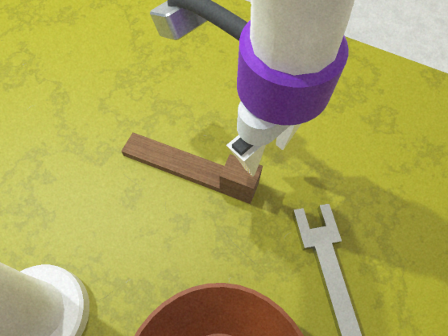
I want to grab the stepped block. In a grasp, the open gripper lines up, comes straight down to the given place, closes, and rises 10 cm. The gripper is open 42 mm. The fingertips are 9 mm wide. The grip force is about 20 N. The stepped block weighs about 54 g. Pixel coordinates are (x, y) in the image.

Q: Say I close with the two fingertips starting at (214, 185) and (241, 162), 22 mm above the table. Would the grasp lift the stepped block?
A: Yes.
